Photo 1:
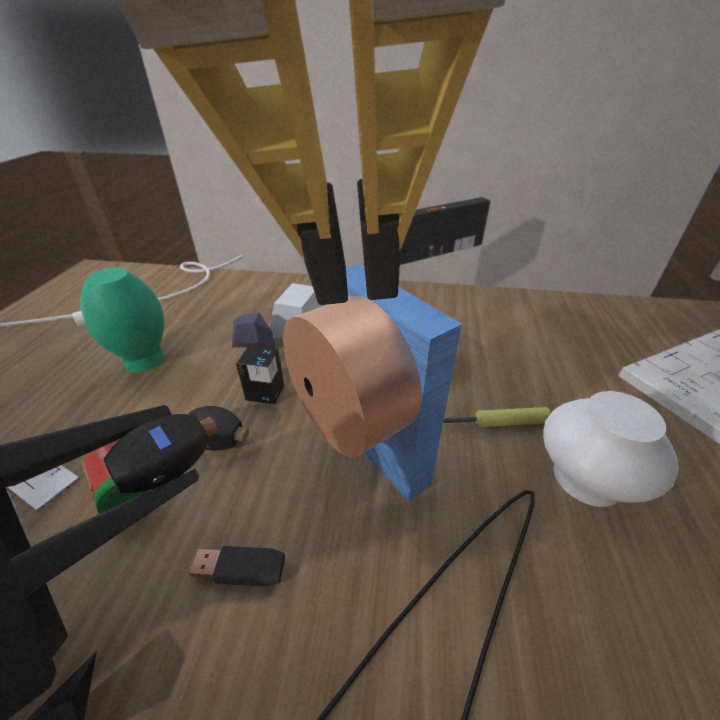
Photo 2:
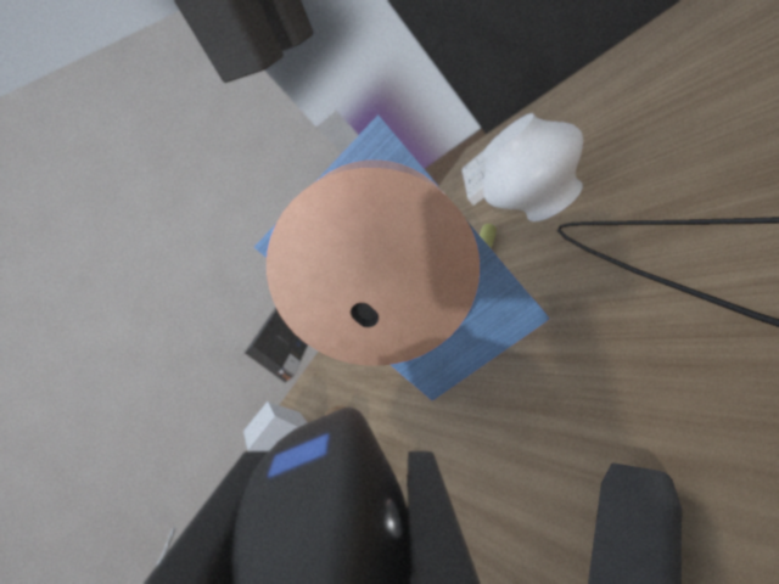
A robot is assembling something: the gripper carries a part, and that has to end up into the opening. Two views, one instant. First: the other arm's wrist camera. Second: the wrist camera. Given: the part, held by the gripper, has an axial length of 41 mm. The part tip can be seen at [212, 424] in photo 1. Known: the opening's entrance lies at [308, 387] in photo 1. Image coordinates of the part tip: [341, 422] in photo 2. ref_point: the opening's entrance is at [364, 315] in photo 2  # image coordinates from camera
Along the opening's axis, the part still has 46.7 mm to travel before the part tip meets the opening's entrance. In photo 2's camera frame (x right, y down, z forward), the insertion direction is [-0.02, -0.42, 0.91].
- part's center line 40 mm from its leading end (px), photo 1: [114, 474]
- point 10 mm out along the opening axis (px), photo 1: [290, 395]
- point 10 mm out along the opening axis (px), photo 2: [363, 330]
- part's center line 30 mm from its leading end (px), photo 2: [326, 555]
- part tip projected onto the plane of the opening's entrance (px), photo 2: [356, 319]
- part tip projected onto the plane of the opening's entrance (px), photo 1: [305, 382]
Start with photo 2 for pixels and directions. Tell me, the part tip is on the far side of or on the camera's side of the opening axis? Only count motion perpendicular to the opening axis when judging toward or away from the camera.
far side
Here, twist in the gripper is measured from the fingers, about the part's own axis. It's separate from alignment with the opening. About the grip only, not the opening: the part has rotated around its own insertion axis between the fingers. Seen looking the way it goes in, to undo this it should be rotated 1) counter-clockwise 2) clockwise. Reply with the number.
2
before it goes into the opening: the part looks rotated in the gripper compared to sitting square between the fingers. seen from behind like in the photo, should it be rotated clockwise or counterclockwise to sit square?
clockwise
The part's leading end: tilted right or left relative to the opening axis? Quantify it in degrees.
left, 1 deg
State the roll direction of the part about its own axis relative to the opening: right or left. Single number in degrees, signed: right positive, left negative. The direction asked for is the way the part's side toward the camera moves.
20
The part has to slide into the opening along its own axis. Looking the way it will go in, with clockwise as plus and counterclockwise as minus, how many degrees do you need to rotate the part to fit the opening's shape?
-20°
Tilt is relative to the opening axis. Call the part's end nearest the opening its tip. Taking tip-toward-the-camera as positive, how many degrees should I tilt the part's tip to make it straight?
10 degrees
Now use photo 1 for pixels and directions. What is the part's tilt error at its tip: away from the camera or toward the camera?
The tip is off by 10° away from the camera.
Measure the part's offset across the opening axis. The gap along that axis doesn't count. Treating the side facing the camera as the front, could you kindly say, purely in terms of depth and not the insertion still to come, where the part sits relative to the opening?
Behind it
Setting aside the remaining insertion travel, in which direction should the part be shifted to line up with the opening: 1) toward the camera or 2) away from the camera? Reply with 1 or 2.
1
